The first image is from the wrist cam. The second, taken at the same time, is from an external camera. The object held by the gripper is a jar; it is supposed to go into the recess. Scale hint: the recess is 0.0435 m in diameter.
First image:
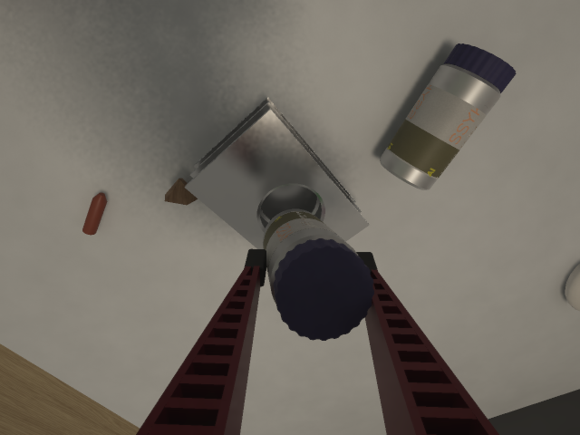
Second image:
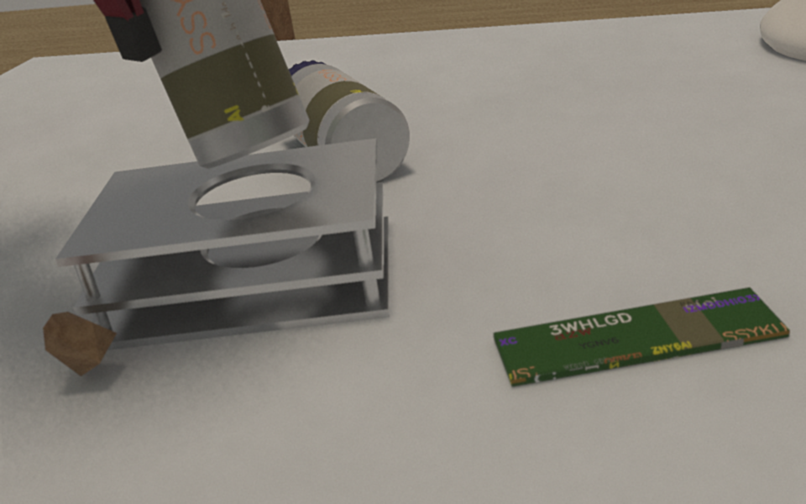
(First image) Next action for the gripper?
Swing the jar's back end 6 degrees to the left and 20 degrees further from the camera, pivoting on its leading end. Move the jar 1.4 mm to the right and 8.3 mm nearer to the camera. Then guide it straight in.
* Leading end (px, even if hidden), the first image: (294, 239)
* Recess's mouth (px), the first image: (291, 214)
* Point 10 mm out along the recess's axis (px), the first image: (293, 222)
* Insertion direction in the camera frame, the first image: [-0.10, -0.52, 0.85]
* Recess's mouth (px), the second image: (251, 189)
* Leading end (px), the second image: (256, 148)
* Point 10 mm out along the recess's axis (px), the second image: (246, 165)
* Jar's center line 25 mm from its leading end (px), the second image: (228, 81)
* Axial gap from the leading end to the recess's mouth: 18.1 mm
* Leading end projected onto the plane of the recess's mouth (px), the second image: (267, 194)
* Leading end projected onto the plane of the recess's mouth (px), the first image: (291, 225)
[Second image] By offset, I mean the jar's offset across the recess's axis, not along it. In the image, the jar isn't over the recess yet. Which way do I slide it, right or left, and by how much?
Left, 5.1 mm
